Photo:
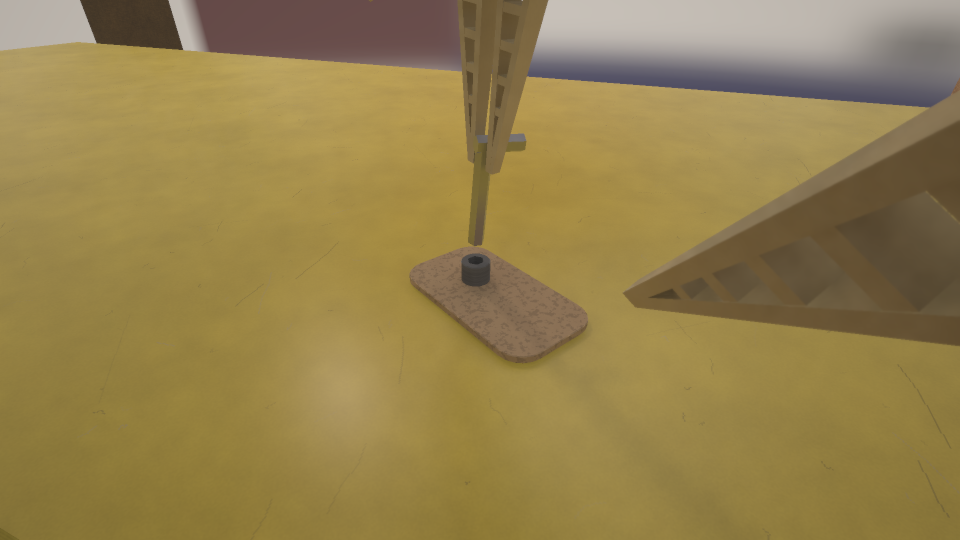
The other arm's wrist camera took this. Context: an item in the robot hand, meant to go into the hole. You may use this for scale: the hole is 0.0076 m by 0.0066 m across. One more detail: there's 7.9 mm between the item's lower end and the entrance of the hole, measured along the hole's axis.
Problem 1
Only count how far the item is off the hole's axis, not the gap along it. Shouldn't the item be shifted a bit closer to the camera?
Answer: Yes
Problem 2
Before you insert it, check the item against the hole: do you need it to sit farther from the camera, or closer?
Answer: Closer
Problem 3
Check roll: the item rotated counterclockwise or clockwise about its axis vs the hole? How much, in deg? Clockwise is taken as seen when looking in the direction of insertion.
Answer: Unclear from this view: probably between 25° clockwise and 3° counterclockwise. I'd look again from closer, or from another side.
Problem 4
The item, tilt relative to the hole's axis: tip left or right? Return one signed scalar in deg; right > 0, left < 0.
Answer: -4
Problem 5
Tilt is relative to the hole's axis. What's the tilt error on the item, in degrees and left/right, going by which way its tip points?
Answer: 4° left
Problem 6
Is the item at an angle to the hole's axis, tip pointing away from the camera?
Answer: Yes
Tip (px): (475, 242)
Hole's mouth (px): (475, 260)
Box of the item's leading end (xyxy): [469, 238, 482, 245]
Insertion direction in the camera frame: [0.00, 0.85, 0.53]
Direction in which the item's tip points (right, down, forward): [-0.08, 0.80, 0.60]
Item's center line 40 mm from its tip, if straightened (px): (475, 152)
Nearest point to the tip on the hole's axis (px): (475, 244)
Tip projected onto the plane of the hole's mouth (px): (475, 257)
